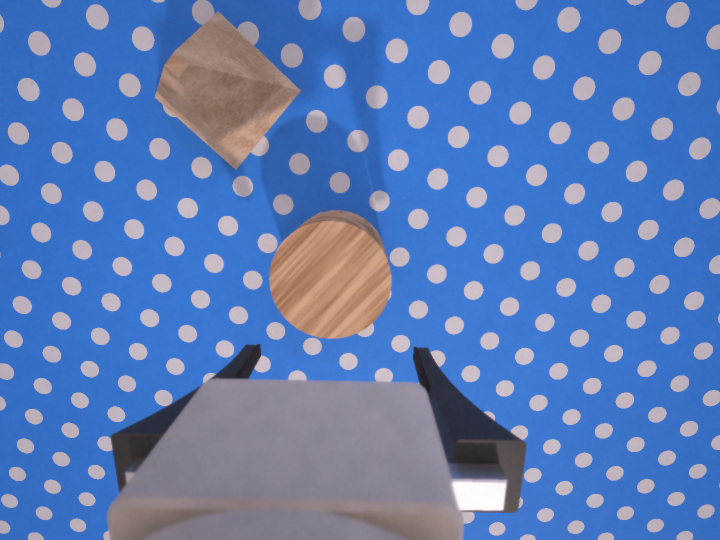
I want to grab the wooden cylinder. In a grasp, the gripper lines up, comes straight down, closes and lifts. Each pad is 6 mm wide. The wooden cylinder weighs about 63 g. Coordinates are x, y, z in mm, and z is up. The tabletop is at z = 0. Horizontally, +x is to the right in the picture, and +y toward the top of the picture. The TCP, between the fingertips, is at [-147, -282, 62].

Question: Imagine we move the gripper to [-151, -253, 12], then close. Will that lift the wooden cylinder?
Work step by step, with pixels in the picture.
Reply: Open fingertips: [273, 255] and [395, 257]
Their height above the table: 12 mm
Way in: clear.
The fingers overlap it by 36 mm from their tips.
Width at the pads: 52 mm
Once gripped, the pads press on it head-on.
Weight: about 63 g
Center of mass: [334, 268], 4 mm horizontally from the middle of where it's gripped
The pads can hold that.
Answer: Yes

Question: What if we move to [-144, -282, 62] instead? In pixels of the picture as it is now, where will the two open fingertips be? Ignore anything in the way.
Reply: [268, 350] and [420, 353]

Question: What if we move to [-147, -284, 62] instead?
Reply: [261, 352] and [413, 355]

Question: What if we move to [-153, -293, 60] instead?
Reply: [250, 371] and [397, 374]

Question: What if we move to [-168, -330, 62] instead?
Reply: [219, 449] and [361, 451]

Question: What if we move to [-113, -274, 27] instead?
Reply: [345, 303] and [473, 305]

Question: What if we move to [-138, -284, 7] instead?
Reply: [302, 309] and [417, 311]

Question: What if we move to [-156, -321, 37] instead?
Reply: [259, 400] and [385, 402]
